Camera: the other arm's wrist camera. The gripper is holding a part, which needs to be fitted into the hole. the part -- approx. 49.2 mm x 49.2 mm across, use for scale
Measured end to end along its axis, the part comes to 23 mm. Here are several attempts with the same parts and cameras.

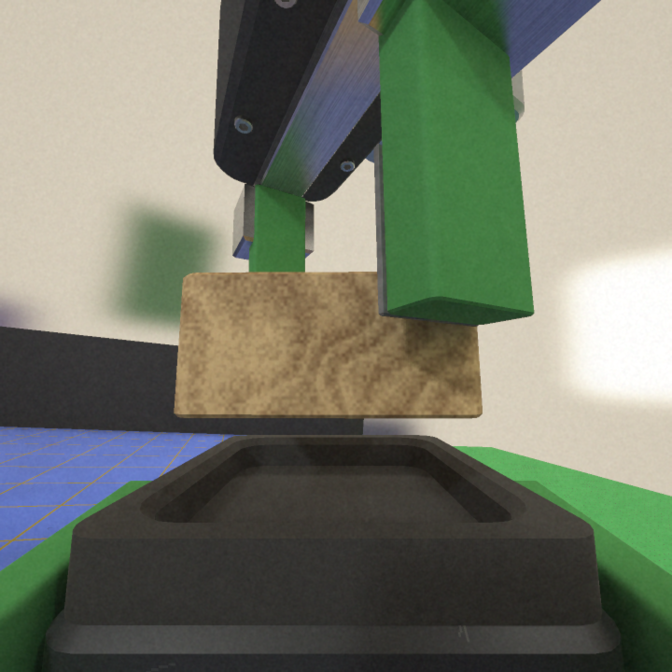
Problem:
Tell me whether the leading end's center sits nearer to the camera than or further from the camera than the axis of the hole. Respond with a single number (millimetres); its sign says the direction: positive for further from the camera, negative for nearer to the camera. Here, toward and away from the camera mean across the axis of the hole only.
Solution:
-3

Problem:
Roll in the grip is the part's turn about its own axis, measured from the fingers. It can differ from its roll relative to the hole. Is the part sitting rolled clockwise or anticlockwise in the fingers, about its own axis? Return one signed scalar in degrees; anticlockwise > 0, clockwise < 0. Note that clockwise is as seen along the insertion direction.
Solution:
-29.5

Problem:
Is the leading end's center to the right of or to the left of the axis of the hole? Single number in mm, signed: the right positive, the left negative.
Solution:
-1

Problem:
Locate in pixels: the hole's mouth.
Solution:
(333, 461)

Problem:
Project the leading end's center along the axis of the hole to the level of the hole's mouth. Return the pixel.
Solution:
(330, 465)

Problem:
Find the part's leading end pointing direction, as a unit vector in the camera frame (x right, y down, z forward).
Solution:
[0.00, 0.99, -0.13]

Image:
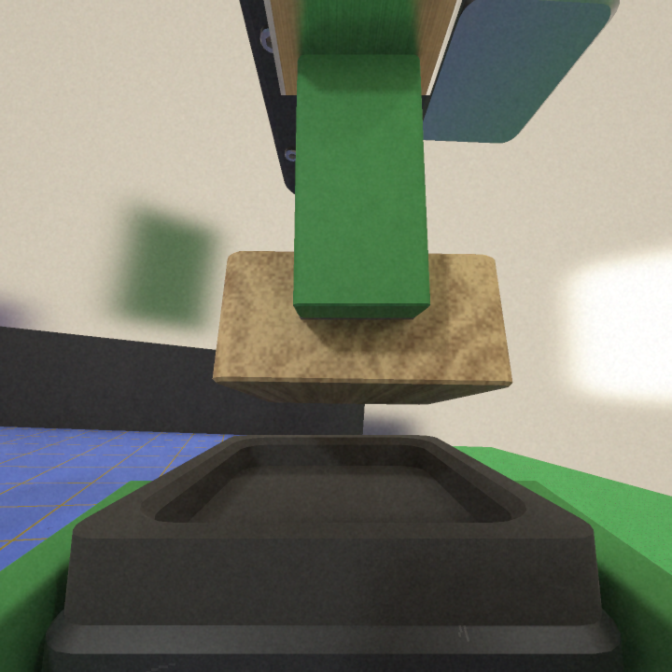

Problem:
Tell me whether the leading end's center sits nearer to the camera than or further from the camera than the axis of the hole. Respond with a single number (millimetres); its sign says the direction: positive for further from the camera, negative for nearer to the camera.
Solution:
-3

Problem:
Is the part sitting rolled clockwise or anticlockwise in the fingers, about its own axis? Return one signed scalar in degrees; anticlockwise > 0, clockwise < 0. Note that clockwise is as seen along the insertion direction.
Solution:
-0.1

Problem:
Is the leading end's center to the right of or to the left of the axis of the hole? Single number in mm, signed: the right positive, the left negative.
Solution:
5

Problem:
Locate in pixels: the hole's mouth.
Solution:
(333, 461)

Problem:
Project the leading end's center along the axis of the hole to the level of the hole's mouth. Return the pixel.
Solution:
(354, 465)

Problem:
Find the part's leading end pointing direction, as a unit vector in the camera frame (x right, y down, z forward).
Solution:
[-0.02, 0.96, -0.27]
